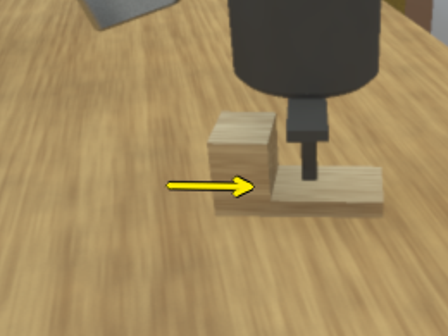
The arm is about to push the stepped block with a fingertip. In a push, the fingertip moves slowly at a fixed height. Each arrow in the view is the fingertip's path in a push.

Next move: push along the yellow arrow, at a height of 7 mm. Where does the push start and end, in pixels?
From (169, 185) to (249, 186)

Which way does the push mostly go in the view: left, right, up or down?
right

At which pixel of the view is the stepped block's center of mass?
(272, 172)

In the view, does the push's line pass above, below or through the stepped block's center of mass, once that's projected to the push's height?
Through it

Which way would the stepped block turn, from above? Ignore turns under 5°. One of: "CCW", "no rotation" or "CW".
no rotation
